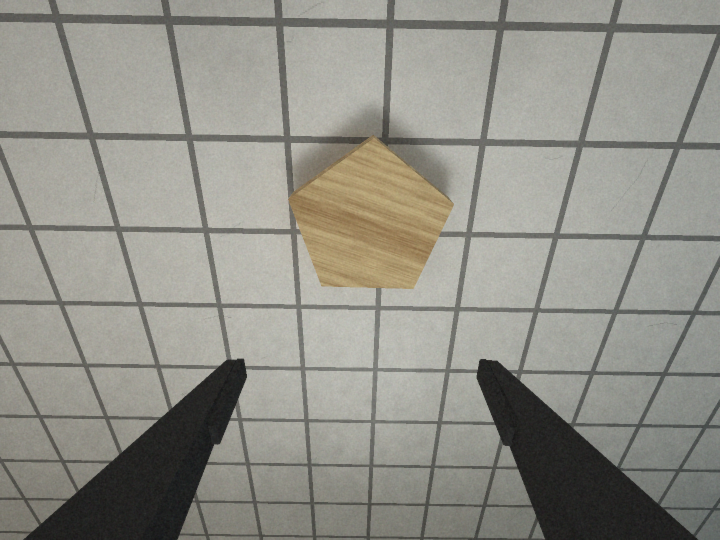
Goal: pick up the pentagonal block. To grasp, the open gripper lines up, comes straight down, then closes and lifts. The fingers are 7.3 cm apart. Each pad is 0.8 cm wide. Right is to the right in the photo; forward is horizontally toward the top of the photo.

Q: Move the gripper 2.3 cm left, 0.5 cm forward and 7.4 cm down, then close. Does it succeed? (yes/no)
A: no

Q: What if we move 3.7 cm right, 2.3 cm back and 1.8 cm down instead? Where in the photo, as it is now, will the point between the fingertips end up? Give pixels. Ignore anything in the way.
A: (456, 381)

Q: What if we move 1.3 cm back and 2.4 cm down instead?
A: (361, 351)

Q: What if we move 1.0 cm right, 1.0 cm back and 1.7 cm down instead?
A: (387, 357)

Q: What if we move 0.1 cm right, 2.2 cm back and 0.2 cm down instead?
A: (363, 414)

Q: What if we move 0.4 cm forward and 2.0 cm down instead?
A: (361, 321)

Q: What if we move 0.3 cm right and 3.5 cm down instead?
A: (369, 308)

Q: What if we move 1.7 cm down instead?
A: (361, 335)
